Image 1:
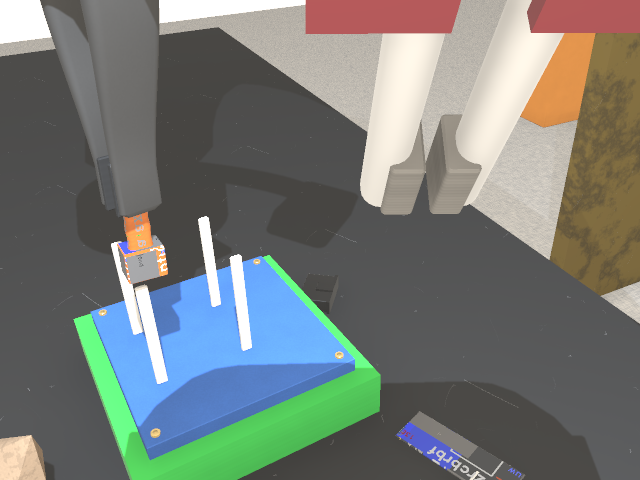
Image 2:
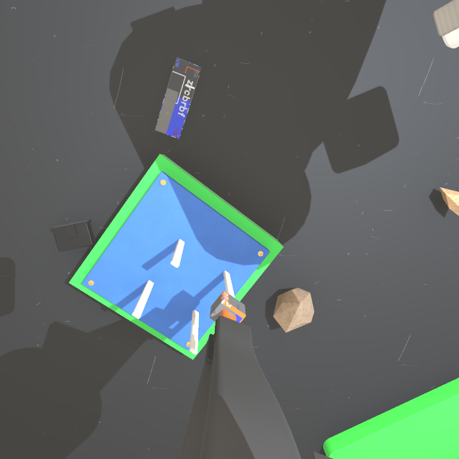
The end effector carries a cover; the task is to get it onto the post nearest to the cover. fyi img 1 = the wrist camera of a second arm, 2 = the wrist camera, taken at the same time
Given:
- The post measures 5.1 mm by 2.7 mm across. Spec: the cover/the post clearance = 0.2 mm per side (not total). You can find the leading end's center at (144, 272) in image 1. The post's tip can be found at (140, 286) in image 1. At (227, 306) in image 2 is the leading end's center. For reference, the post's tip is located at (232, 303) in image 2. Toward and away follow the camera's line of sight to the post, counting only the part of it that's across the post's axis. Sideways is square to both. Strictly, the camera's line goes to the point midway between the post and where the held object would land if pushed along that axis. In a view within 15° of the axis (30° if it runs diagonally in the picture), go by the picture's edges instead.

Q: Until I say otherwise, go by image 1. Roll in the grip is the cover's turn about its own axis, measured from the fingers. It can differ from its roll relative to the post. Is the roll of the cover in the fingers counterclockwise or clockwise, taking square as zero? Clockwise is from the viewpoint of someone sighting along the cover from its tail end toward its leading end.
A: clockwise
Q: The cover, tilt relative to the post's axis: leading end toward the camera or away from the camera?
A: toward
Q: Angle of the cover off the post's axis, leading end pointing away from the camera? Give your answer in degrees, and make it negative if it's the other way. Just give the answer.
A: -4
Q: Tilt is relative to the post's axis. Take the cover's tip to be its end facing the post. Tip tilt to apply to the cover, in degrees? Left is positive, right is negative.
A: -3°
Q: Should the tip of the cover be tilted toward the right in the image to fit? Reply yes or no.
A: yes
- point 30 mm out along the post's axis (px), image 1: (126, 224)
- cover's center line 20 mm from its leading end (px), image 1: (137, 229)
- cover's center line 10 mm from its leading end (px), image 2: (227, 314)
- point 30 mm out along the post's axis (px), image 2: (237, 328)
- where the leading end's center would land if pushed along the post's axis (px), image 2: (227, 302)
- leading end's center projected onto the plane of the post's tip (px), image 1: (147, 283)
